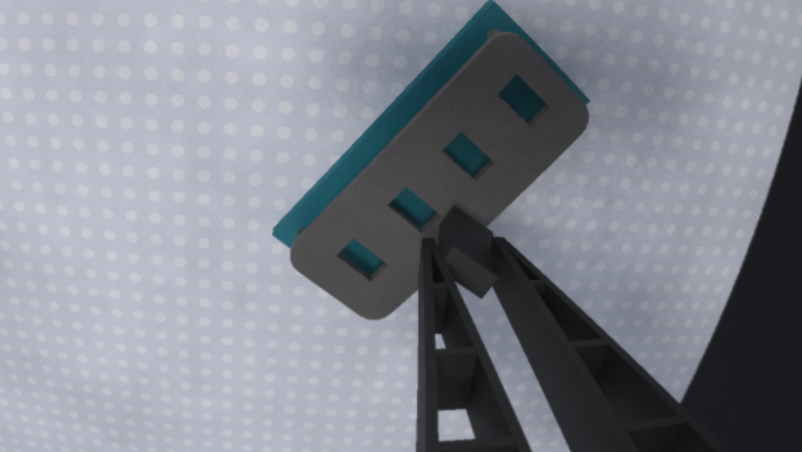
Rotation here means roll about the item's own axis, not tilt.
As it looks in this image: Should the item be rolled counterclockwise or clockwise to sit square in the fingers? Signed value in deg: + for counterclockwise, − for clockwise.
31
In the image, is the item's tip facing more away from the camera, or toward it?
Away
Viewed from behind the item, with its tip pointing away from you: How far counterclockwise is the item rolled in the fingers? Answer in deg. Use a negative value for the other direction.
-31
